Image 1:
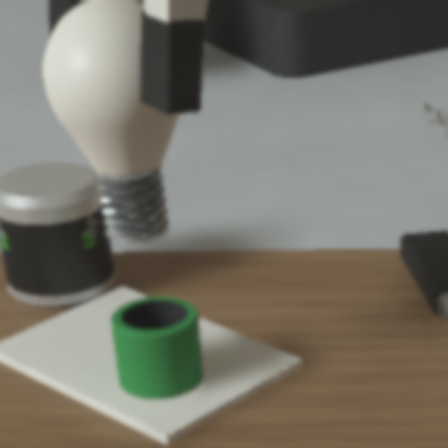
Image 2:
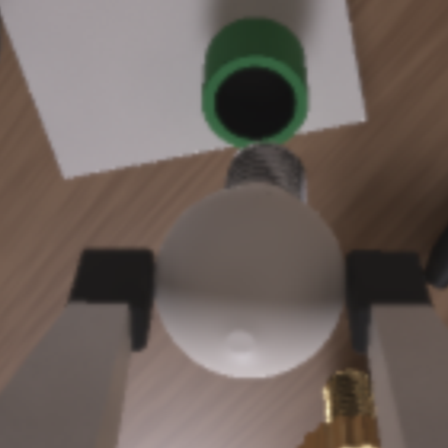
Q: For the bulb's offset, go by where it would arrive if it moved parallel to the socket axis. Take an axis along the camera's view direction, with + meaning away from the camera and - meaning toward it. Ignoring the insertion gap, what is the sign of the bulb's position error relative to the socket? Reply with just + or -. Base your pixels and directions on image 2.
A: +
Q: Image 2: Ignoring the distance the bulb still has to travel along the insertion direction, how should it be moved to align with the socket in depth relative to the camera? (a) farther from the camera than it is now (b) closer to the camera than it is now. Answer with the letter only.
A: b
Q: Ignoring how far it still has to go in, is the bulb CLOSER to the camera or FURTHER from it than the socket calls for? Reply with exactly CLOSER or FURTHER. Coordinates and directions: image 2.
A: FURTHER
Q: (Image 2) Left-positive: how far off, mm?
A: -2.0 mm
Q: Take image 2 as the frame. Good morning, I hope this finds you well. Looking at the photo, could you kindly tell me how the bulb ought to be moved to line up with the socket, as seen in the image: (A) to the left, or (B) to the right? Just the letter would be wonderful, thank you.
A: A
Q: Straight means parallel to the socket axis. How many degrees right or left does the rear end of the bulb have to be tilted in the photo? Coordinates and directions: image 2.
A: 5.4° right.
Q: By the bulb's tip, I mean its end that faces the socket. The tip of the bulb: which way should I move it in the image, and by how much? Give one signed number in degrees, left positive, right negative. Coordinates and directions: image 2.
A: 5.4°
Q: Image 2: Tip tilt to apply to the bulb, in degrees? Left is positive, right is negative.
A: +5.4°
